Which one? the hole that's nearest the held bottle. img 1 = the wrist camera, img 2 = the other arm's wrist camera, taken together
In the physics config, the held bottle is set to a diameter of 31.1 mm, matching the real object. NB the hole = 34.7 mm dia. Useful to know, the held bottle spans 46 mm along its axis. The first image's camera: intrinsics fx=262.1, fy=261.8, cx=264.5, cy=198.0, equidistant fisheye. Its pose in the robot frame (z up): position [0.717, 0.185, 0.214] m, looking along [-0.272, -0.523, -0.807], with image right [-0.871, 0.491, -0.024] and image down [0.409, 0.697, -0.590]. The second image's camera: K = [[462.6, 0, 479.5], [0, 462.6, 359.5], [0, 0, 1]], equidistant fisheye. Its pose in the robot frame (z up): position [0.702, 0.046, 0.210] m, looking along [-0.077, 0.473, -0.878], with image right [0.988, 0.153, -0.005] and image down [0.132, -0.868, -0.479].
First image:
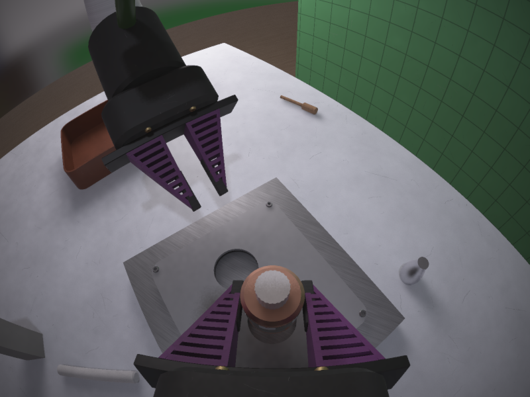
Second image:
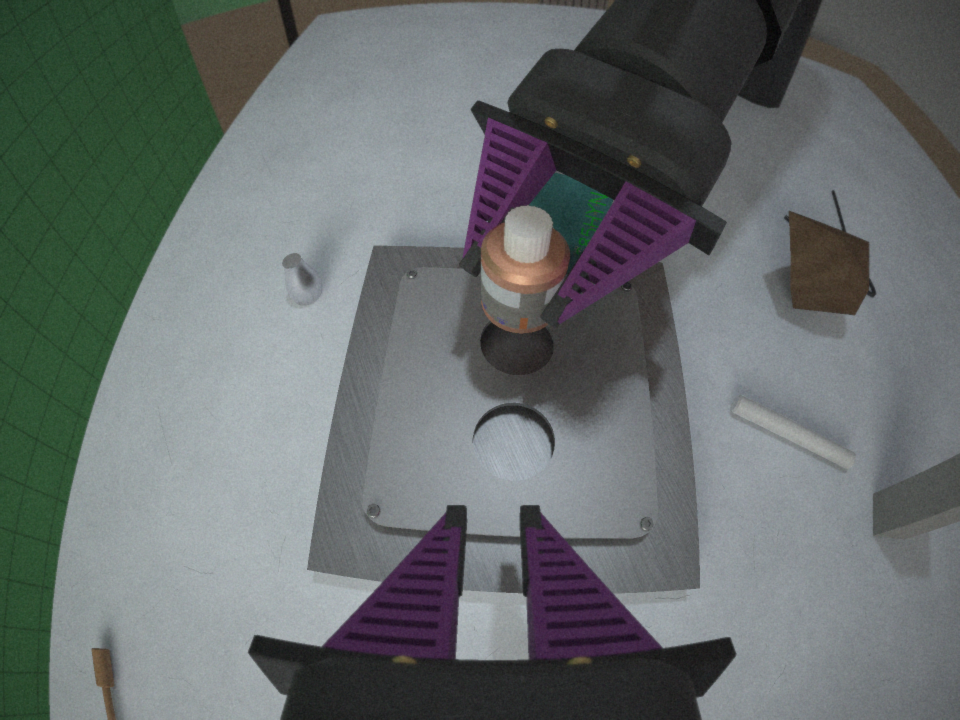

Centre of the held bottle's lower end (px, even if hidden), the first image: (272, 308)
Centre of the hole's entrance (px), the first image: (272, 320)
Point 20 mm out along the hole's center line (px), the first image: (272, 315)
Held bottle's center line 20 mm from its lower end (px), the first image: (272, 300)
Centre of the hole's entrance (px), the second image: (517, 341)
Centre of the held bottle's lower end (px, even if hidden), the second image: (519, 303)
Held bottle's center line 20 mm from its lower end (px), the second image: (523, 271)
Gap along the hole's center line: 32.5 mm
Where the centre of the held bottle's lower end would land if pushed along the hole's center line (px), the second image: (515, 344)
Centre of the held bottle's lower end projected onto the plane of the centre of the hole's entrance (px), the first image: (272, 317)
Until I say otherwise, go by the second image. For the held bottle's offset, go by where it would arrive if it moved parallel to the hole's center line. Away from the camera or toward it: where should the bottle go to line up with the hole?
Away from it
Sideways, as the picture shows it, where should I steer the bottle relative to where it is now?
Further right
